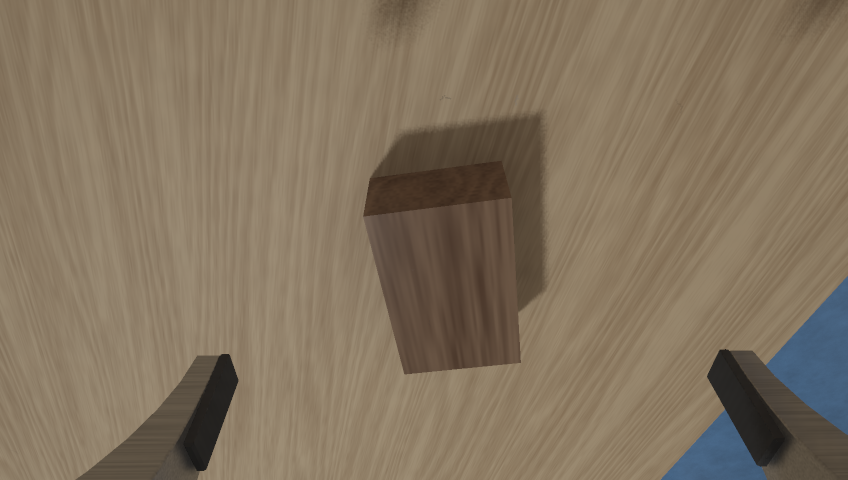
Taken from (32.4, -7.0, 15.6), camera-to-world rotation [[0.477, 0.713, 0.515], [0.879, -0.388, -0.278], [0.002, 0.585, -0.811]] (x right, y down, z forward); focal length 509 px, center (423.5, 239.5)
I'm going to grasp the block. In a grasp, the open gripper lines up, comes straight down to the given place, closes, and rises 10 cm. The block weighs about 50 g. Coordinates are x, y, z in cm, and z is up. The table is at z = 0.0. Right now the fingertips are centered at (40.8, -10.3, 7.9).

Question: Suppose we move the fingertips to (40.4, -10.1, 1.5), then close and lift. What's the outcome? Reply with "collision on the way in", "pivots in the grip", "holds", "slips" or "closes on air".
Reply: holds
